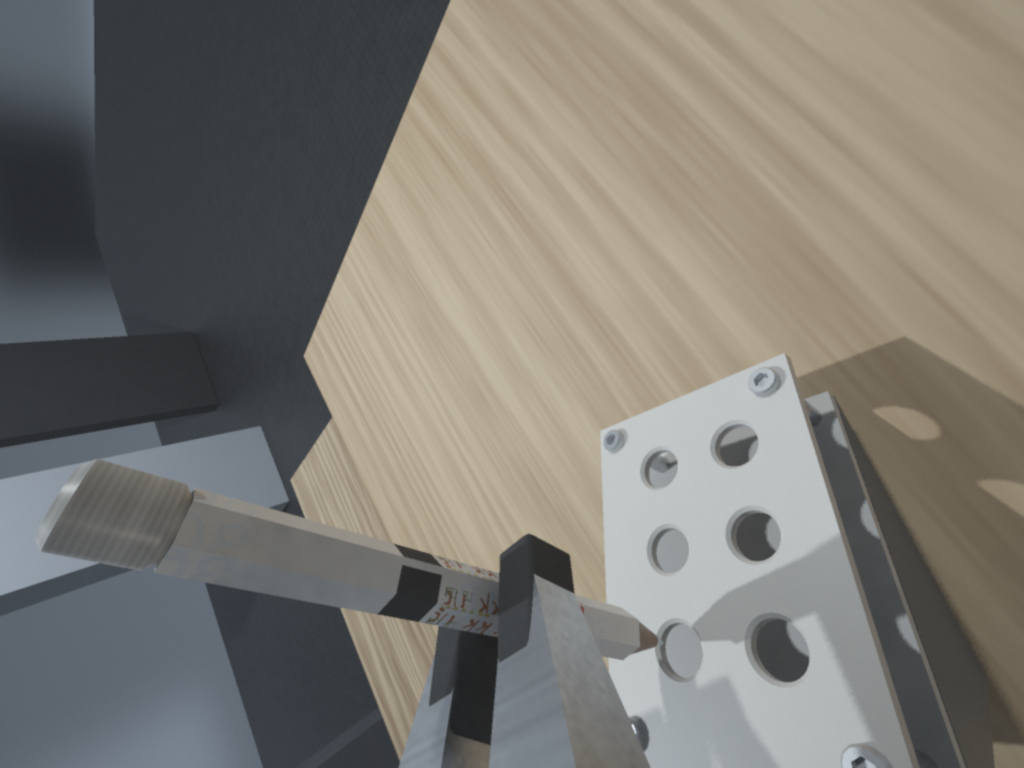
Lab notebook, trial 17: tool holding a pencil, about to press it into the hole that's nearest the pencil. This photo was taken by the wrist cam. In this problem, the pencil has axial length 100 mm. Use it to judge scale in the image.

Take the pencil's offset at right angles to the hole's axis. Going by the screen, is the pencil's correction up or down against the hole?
The correction is down on the screen.
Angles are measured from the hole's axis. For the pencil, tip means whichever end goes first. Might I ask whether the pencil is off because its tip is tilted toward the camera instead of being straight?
No
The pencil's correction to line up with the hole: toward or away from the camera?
Toward
